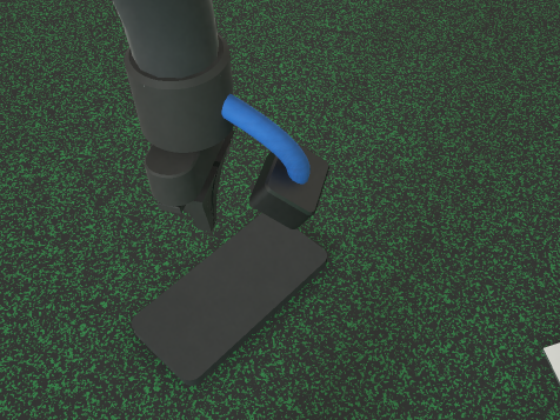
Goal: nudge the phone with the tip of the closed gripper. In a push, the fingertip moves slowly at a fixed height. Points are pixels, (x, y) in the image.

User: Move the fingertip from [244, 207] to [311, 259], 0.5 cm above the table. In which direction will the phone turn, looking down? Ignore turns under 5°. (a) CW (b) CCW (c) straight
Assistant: a

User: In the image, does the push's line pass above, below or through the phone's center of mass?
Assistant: Above it
